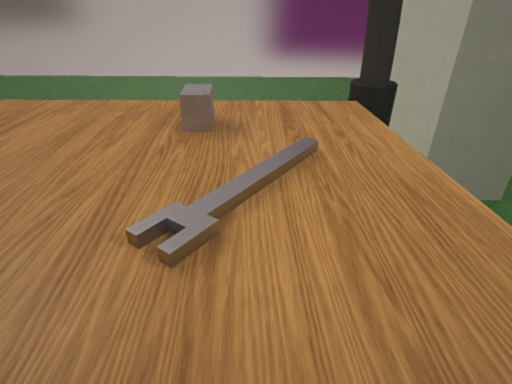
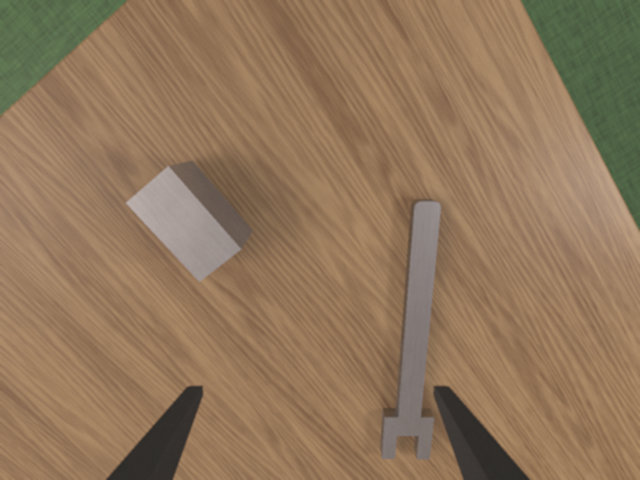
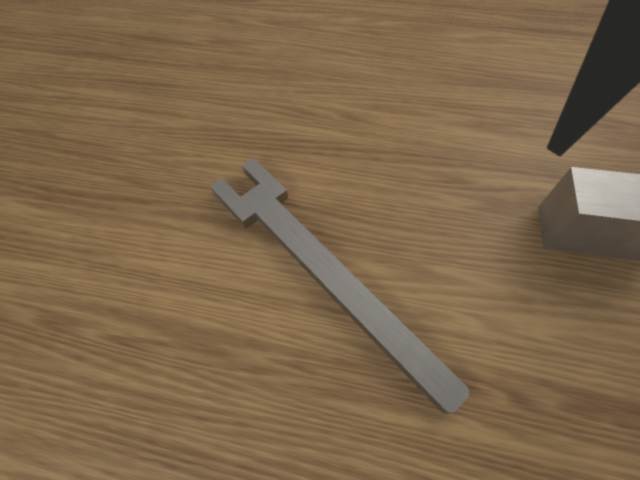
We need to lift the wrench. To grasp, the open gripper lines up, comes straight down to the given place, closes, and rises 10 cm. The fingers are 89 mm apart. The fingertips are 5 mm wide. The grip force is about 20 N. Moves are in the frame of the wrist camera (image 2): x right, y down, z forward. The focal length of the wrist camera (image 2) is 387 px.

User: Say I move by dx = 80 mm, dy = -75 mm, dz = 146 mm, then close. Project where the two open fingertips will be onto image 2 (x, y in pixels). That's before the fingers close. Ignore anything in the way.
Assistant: (365, 217) and (481, 217)

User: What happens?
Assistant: It swings in the fingers, since they grip too far from its center of mass.
